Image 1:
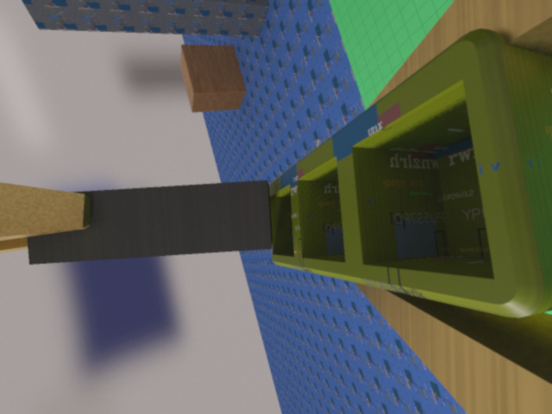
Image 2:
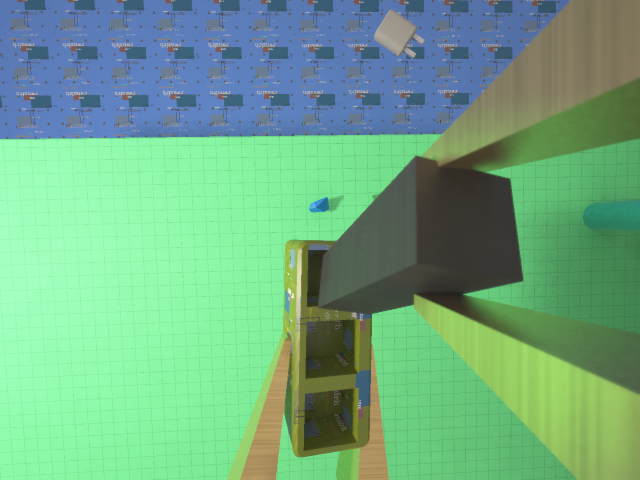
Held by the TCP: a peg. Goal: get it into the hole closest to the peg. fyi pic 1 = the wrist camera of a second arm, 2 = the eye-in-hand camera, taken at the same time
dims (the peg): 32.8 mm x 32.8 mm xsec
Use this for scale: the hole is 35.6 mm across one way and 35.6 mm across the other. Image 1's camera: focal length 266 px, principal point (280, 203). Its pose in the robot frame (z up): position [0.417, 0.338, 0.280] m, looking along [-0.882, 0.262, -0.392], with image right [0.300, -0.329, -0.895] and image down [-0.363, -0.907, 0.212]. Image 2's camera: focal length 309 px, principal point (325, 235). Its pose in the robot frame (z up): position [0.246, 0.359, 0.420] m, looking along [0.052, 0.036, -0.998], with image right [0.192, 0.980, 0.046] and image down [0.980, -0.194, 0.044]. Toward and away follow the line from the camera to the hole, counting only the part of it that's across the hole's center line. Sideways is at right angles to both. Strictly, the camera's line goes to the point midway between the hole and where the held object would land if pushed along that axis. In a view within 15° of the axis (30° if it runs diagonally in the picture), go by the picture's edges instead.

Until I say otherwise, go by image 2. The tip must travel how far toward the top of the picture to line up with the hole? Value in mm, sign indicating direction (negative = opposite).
0.7

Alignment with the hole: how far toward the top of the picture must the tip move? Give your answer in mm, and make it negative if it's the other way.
0.7

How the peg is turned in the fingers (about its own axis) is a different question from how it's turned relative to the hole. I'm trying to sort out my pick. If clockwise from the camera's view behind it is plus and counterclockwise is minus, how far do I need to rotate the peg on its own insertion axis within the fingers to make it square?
-10°

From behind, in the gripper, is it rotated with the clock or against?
with

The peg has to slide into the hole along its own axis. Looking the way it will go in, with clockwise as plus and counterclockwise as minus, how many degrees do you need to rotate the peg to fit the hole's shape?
-9°

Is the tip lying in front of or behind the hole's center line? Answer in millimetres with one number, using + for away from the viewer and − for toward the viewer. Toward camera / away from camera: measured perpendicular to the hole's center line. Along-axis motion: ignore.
6.2

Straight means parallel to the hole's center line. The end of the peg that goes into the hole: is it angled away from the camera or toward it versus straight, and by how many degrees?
Away from the camera, 8°

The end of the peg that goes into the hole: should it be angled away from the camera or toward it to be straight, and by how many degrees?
Toward the camera, 8°

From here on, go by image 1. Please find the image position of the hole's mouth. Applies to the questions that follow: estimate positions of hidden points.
(280, 222)

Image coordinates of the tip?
(270, 212)

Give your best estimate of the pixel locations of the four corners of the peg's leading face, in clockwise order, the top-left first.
(267, 179), (269, 183), (272, 238), (271, 249)

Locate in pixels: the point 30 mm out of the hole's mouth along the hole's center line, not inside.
(225, 224)

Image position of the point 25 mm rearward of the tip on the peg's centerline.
(223, 215)

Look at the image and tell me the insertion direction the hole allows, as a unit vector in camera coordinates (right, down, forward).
[0.95, -0.01, 0.32]

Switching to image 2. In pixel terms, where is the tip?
(346, 284)

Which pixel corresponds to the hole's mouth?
(334, 278)

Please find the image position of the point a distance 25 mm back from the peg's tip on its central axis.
(360, 276)

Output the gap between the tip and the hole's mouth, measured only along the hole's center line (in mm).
6.6

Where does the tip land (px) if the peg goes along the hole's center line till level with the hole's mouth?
(342, 282)

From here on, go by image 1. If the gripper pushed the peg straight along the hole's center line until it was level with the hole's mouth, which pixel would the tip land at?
(281, 212)

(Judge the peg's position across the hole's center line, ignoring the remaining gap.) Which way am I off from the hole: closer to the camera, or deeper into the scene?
Closer to the camera.

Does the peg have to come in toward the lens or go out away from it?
out
